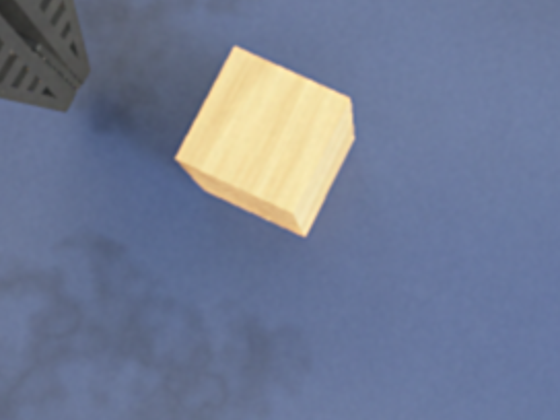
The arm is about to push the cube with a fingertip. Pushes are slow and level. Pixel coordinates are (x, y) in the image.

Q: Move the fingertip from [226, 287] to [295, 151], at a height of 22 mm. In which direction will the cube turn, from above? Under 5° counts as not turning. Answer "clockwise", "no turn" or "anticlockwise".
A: anticlockwise
